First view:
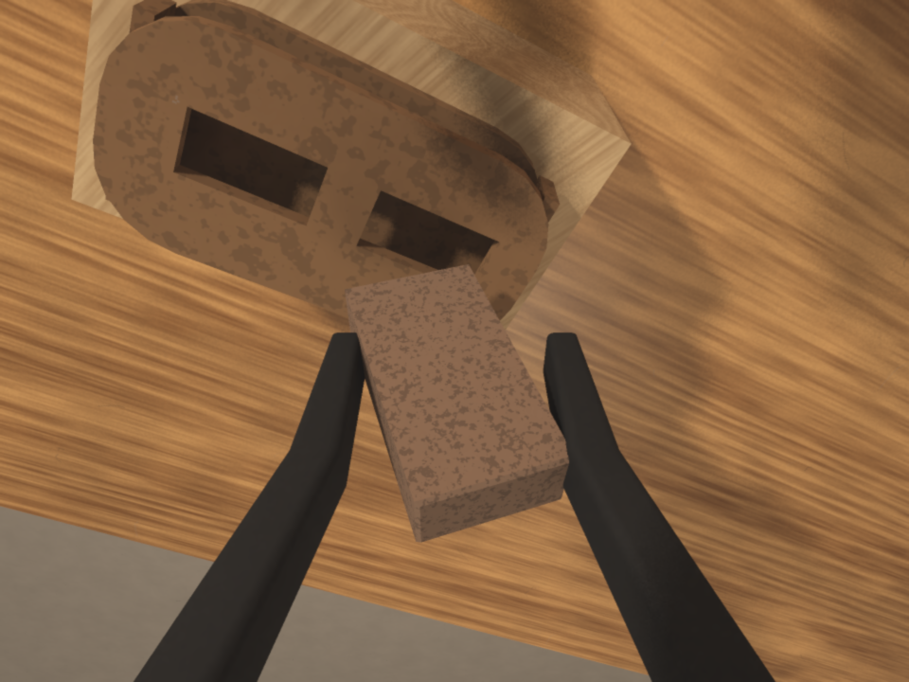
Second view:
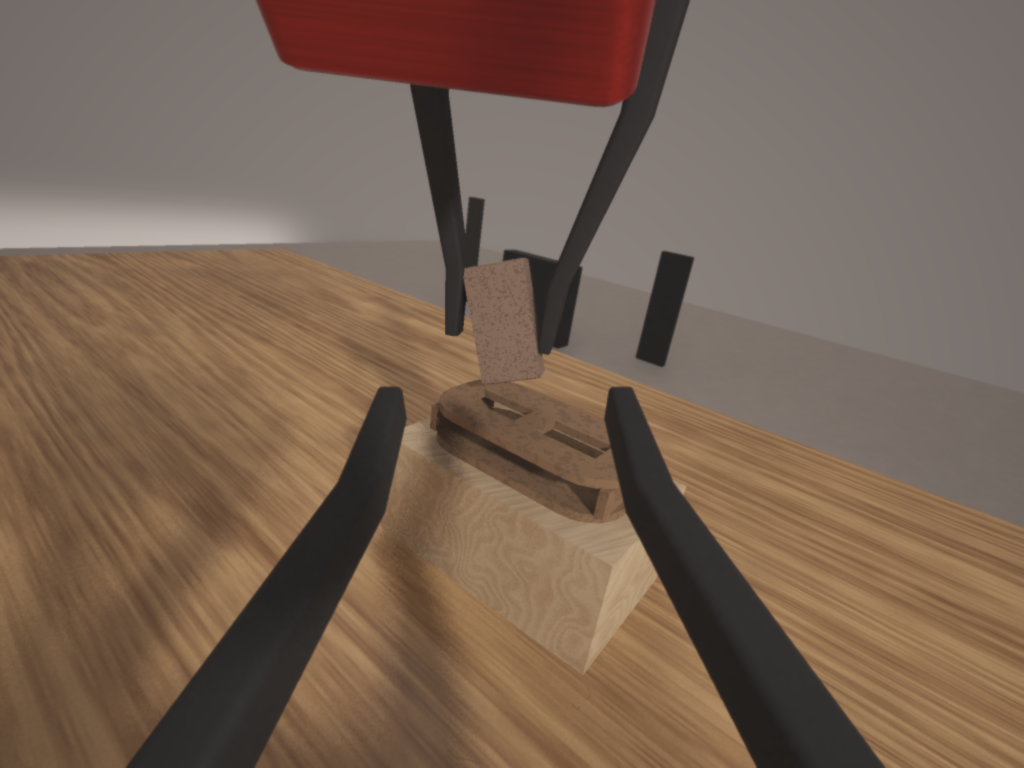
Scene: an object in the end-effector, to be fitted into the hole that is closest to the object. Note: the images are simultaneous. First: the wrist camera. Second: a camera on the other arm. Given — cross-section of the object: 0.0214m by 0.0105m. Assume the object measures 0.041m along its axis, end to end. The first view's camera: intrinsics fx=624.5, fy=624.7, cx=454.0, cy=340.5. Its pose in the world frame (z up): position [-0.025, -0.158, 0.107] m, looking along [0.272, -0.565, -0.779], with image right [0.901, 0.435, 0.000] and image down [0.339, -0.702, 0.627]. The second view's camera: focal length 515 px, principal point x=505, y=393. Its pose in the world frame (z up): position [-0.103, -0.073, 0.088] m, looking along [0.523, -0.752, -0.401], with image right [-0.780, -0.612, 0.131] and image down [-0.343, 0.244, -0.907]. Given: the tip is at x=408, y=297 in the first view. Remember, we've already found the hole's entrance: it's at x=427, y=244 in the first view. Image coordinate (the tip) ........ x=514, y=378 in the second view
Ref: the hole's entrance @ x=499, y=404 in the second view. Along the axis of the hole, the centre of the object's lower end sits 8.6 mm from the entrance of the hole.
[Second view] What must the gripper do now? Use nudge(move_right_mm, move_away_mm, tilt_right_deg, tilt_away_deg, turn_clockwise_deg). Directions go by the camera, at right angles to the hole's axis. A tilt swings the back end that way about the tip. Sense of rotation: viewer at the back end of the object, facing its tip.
nudge(-4.1, -5.0, 17, -11, 26)
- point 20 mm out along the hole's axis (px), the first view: x=423, y=310
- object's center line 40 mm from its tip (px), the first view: x=491, y=494
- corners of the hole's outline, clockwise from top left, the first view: x=380, y=190, x=499, y=242, x=469, y=291, x=356, y=246
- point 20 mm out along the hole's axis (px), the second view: x=506, y=352
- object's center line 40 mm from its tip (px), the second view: x=496, y=267
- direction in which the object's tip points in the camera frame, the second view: [0.16, 0.96, 0.21]
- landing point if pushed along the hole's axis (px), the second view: x=511, y=400
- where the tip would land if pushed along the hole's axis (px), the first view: x=410, y=270

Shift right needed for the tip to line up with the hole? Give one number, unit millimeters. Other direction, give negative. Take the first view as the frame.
3

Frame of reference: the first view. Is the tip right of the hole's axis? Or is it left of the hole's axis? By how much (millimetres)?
left, 3 mm
